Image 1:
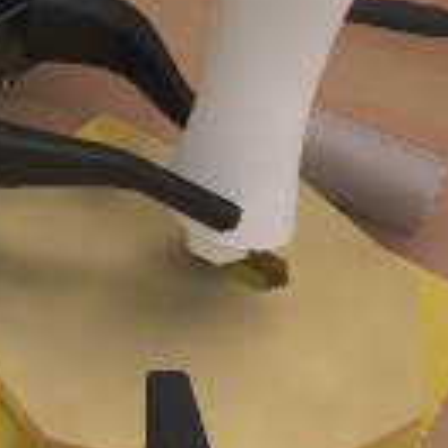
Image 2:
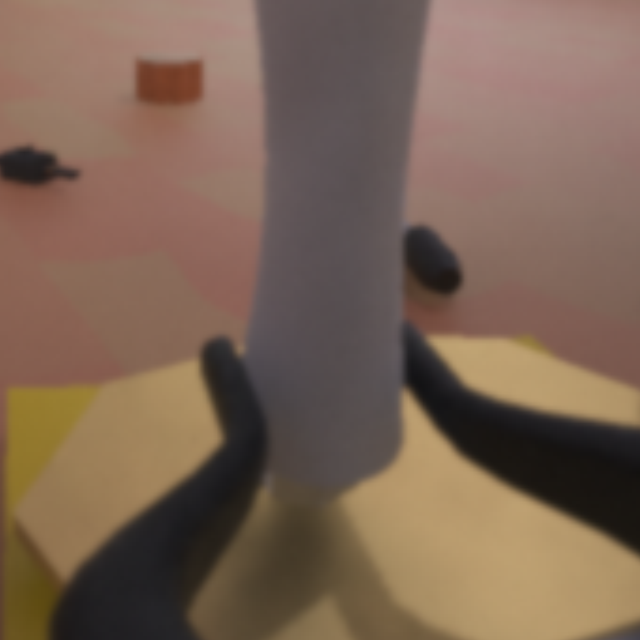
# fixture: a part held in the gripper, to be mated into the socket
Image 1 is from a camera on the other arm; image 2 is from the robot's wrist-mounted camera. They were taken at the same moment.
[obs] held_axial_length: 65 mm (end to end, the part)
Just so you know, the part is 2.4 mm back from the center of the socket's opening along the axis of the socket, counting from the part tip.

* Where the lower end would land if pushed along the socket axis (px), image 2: (306, 495)
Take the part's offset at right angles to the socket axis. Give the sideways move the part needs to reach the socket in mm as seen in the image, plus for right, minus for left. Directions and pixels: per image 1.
+8.2 mm
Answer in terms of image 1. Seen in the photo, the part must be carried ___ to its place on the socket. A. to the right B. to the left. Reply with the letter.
A
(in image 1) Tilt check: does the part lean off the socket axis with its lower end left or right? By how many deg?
1 degree right
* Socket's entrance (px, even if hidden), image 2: (273, 463)
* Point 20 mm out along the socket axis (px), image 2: (285, 324)
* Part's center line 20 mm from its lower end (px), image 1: (239, 157)
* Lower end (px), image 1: (216, 244)
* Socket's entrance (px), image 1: (256, 267)
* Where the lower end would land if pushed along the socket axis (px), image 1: (213, 253)
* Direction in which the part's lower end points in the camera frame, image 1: [-0.11, 0.79, 0.60]
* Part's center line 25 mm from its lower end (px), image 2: (327, 295)
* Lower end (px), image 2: (308, 479)
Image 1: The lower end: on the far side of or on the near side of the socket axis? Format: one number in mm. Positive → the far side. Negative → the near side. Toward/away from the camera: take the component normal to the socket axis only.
+0.3
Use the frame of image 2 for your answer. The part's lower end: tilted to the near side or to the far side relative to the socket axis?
Far side
